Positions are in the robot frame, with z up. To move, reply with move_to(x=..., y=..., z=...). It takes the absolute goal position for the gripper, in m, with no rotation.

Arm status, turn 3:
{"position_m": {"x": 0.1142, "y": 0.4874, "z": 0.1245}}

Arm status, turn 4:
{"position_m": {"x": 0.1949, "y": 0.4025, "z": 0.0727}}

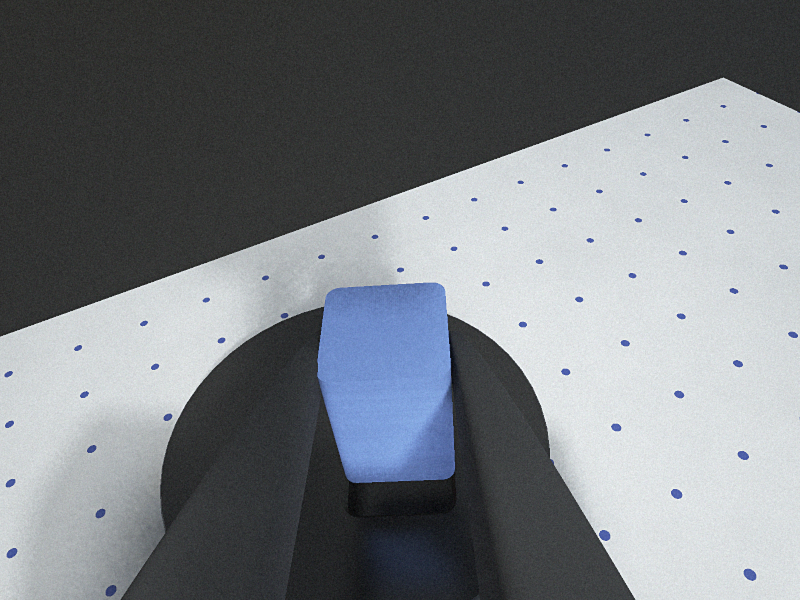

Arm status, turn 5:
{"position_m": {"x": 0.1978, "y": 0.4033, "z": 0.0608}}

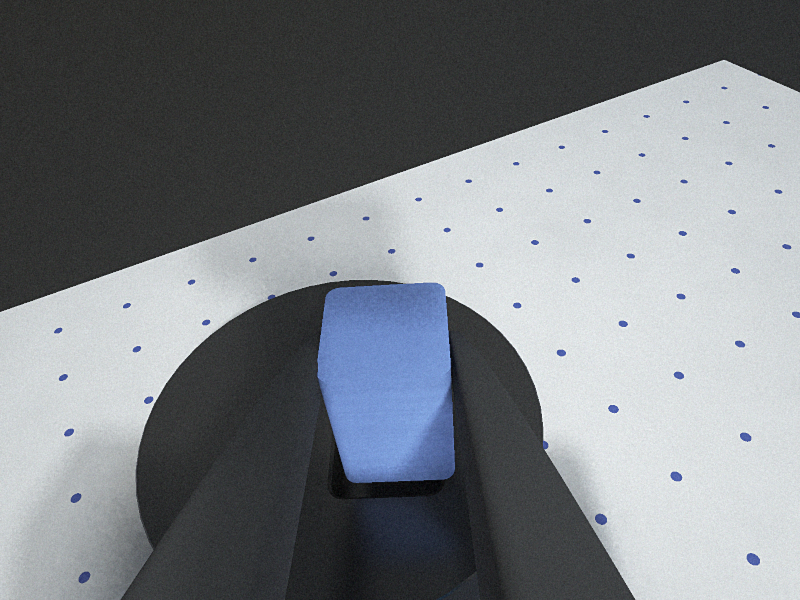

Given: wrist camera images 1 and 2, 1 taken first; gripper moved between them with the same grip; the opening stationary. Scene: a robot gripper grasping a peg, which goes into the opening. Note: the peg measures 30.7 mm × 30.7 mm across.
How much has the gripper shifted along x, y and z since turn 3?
{"x": 0.0836, "y": -0.0841, "z": -0.0637}
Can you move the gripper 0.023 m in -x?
move_to(x=0.1748, y=0.4033, z=0.0608)
